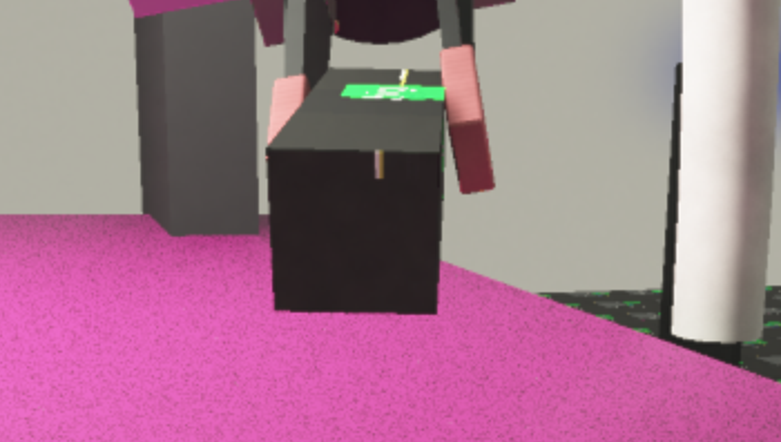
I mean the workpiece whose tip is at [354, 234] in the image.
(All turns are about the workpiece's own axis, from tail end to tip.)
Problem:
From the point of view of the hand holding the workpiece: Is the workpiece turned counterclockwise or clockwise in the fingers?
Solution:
Counterclockwise
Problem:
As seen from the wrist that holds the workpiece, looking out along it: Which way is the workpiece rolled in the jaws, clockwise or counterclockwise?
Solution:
Counterclockwise
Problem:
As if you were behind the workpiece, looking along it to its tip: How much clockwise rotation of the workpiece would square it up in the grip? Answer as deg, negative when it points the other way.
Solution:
11.3
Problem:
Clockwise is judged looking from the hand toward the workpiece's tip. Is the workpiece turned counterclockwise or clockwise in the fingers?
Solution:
Counterclockwise
